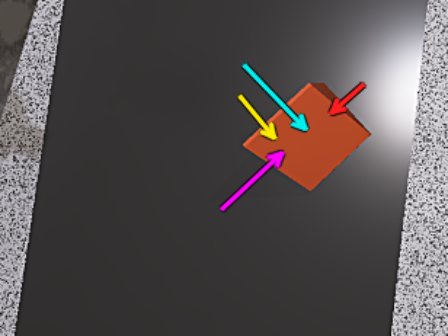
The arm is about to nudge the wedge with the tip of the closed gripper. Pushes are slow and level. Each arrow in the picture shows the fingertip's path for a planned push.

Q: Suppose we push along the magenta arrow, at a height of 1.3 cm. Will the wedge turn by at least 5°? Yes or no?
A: No
